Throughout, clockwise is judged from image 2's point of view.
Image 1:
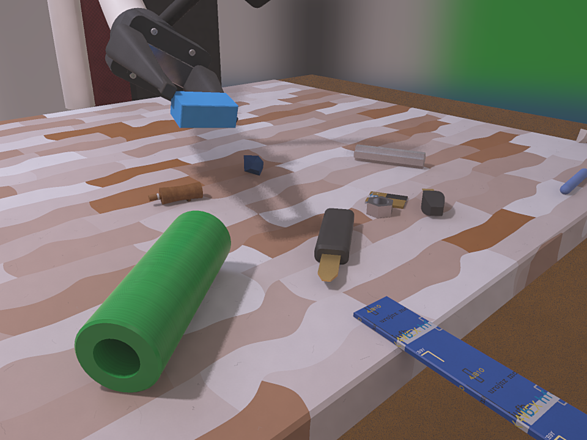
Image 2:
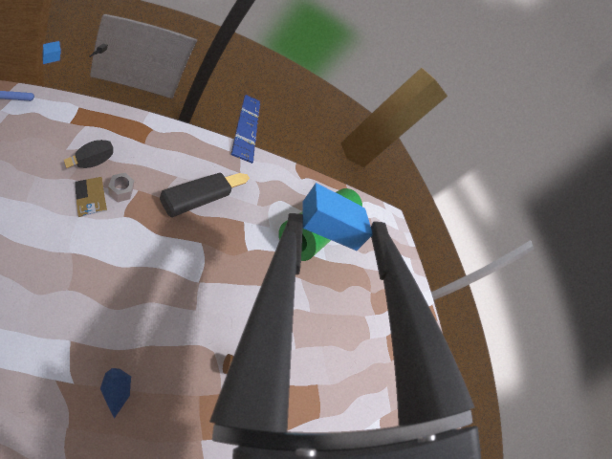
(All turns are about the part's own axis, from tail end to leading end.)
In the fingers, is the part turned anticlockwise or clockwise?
clockwise
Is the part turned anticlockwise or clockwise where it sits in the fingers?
clockwise
